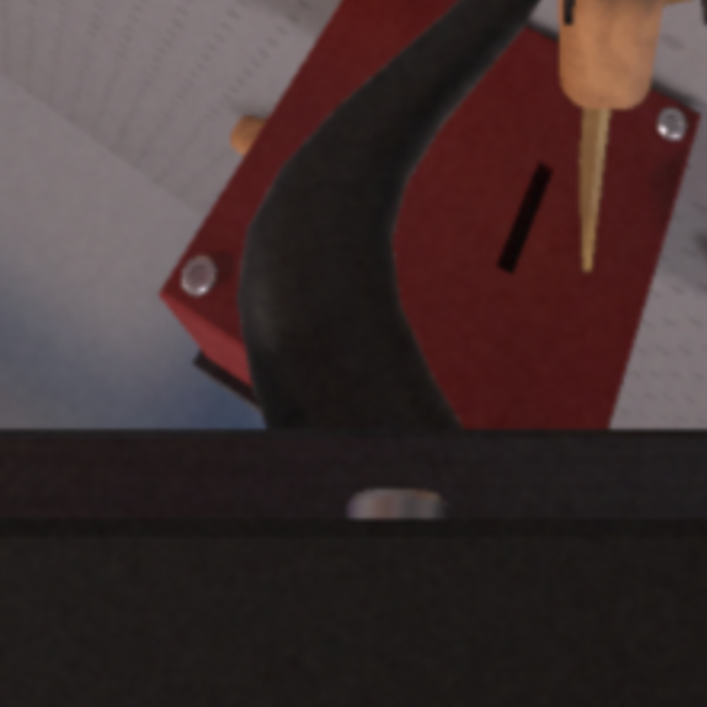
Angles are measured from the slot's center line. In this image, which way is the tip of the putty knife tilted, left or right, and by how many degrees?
Right, 3.8 degrees
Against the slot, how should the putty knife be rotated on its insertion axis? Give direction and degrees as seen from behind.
Clockwise 24.5°
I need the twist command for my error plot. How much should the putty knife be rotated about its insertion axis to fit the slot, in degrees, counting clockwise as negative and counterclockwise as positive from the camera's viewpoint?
-24.5°
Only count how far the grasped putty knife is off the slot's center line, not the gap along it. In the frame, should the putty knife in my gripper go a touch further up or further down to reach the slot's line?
up
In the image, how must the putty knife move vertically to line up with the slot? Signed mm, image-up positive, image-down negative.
+3.8 mm
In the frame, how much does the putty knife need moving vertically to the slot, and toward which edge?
3.8 mm, toward the top edge
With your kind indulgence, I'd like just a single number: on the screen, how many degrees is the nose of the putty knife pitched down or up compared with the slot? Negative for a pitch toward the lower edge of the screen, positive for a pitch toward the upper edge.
-3.6°
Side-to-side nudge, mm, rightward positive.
-10.6 mm
